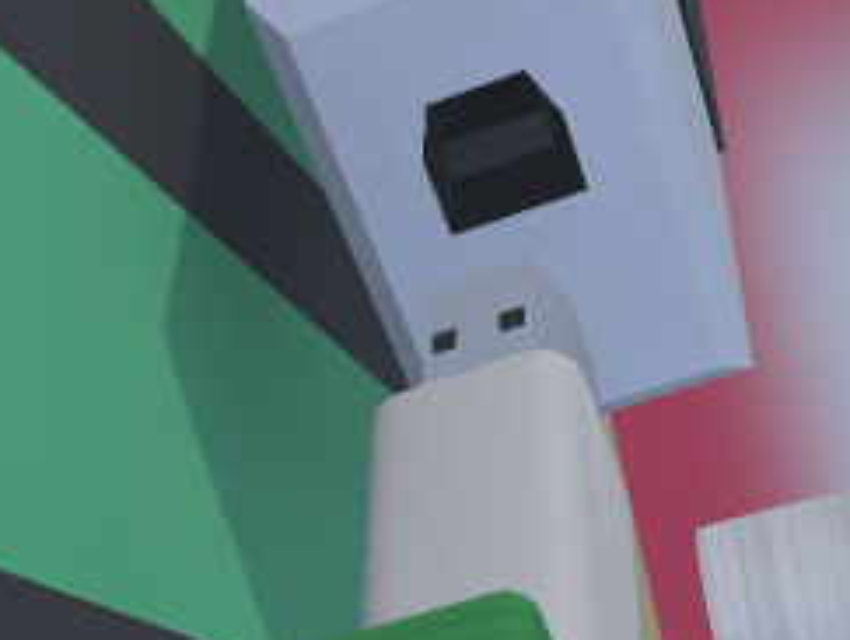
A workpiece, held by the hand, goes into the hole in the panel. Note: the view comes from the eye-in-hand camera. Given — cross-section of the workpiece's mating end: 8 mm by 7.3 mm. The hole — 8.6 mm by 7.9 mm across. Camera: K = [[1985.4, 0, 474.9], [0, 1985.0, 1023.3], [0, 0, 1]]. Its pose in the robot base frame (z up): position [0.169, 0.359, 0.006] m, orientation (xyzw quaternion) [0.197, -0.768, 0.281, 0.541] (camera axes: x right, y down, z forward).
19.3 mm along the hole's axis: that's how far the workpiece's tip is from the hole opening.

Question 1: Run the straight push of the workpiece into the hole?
Yes. It's lined up and straight, so push it straight in.
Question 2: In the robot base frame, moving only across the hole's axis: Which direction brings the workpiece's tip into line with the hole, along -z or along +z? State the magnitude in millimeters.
0.0 mm
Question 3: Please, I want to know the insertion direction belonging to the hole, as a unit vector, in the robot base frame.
[0.00, -1.00, 0.00]
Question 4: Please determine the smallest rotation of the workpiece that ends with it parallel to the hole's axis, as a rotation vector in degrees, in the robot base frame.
[0, 0, 1]
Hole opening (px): (497,152)
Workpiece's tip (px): (501,332)
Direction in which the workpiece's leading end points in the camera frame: [0.00, -0.76, 0.65]
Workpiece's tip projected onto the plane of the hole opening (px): (498,154)
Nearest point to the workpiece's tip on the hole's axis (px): (500,330)
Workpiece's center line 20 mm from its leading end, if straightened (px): (505,570)
